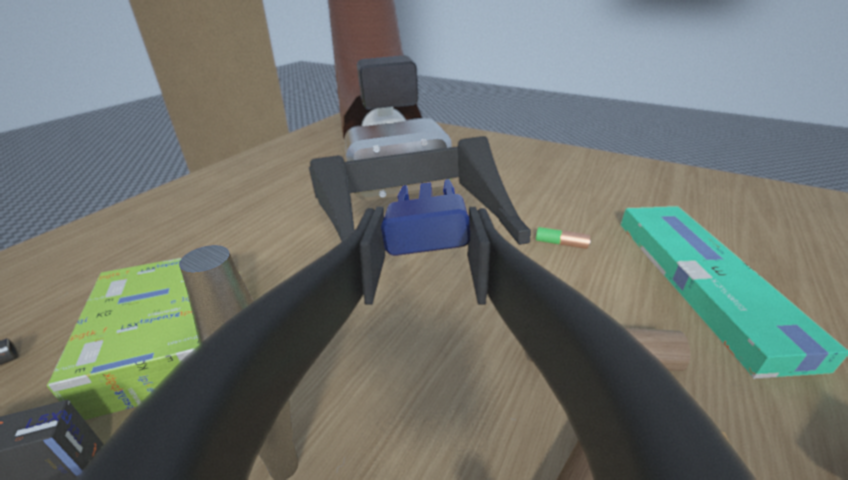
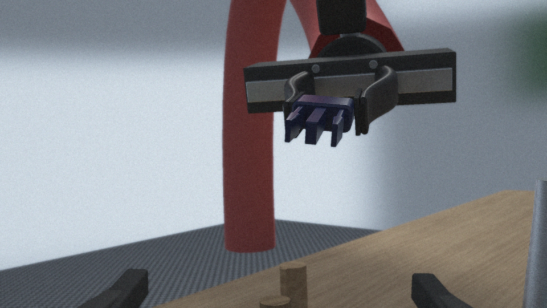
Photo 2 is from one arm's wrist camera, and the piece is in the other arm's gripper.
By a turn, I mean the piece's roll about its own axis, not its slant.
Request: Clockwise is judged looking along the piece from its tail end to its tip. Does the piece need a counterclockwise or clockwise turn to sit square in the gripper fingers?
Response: clockwise

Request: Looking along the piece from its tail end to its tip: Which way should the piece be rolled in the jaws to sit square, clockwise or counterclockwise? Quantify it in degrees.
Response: clockwise, 8°

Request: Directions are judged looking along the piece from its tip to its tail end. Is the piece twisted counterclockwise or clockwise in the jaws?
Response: clockwise
